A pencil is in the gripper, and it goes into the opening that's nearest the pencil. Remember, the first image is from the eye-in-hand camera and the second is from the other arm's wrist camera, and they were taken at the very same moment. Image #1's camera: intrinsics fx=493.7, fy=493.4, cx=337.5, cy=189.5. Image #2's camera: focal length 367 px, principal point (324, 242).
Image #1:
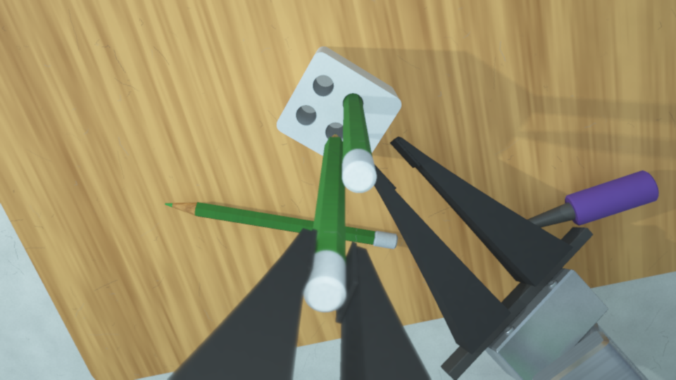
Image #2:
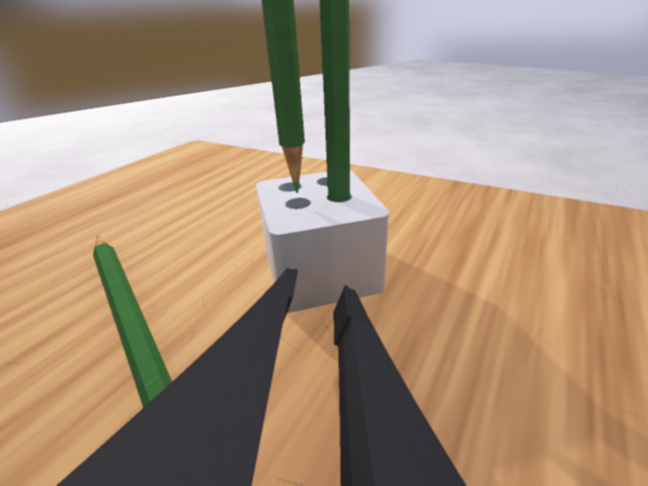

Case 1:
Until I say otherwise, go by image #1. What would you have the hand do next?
It's lined up and straight, so guide it straight in.
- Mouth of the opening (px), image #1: (335, 132)
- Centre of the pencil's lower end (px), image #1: (335, 134)
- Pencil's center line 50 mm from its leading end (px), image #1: (333, 168)
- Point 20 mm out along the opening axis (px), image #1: (334, 143)
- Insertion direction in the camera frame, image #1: [0.01, -0.35, 0.94]
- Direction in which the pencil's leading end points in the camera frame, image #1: [0.01, -0.36, 0.93]
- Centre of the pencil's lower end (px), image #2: (297, 192)
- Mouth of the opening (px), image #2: (298, 203)
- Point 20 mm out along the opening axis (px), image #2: (293, 151)
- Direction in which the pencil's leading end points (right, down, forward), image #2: [0.05, 0.84, 0.54]
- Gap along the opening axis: 4.3 mm
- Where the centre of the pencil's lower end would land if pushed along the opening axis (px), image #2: (298, 203)
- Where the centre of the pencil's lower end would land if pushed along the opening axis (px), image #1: (335, 132)
